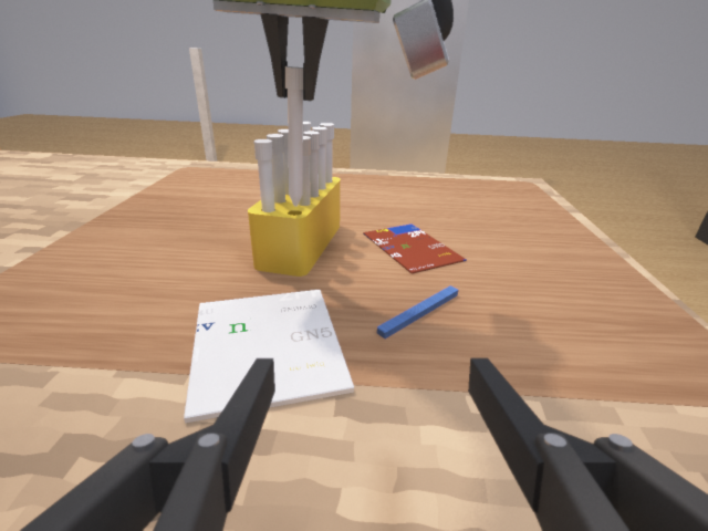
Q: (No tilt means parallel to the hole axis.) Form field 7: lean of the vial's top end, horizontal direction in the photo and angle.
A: Right, 2°
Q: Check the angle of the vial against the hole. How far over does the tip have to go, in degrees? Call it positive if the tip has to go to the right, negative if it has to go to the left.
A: +2°
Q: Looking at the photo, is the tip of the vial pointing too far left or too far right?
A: It's pointing too far left.
